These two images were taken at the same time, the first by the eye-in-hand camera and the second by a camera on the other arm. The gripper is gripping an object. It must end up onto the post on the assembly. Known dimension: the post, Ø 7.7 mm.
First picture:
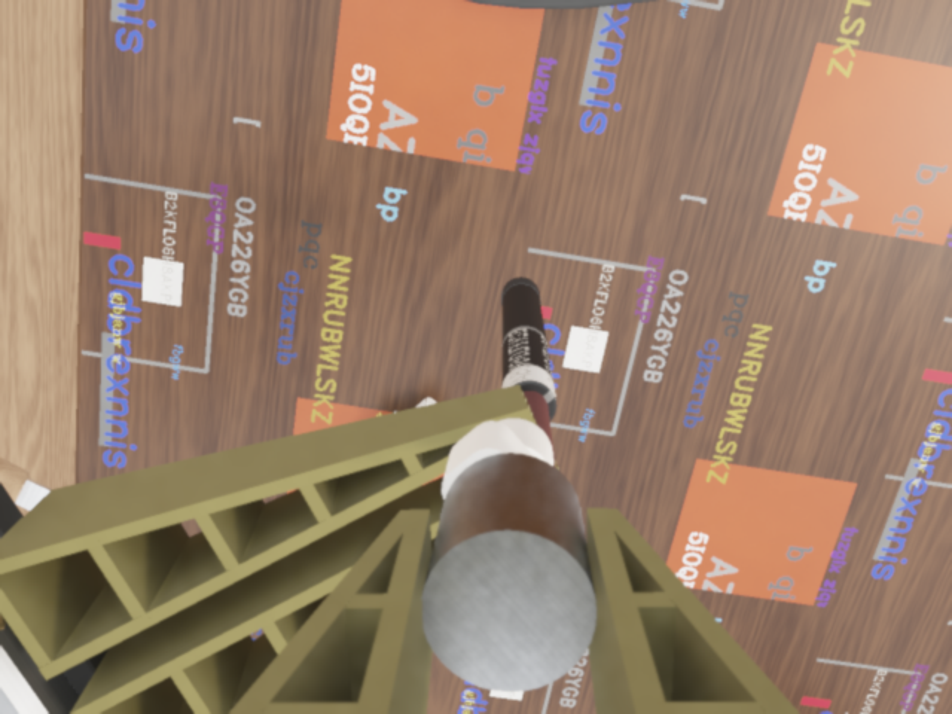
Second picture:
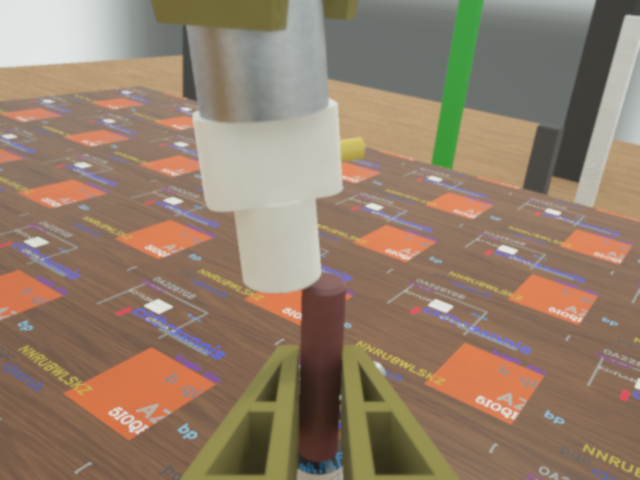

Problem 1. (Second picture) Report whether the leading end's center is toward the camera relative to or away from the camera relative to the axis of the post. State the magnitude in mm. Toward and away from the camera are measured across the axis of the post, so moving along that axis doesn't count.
0.7 mm toward

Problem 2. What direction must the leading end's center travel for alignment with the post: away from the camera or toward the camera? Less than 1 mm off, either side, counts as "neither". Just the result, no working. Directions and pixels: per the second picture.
neither
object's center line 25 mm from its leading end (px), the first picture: [511, 510]
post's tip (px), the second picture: [324, 280]
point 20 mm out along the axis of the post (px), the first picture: [540, 543]
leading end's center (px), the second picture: [282, 276]
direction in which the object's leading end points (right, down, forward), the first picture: [0.05, -0.21, 0.98]
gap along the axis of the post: 1.1 mm
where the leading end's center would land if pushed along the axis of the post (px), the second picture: [282, 281]
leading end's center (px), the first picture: [513, 455]
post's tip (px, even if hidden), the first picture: [535, 484]
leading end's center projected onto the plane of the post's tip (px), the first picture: [513, 452]

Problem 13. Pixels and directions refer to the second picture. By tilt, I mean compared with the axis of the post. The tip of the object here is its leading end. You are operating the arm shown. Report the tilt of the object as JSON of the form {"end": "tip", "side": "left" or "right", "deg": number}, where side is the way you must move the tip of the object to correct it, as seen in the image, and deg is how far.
{"end": "tip", "side": "left", "deg": 6}
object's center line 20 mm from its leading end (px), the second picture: [270, 160]
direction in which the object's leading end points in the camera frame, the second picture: [0.07, 0.92, 0.39]

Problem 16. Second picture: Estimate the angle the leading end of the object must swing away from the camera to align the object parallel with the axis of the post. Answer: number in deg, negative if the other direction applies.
+1
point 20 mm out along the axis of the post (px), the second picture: [328, 167]
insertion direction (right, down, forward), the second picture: [-0.03, 0.91, 0.41]

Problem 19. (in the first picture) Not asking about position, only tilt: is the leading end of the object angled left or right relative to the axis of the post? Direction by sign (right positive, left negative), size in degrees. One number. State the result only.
+1
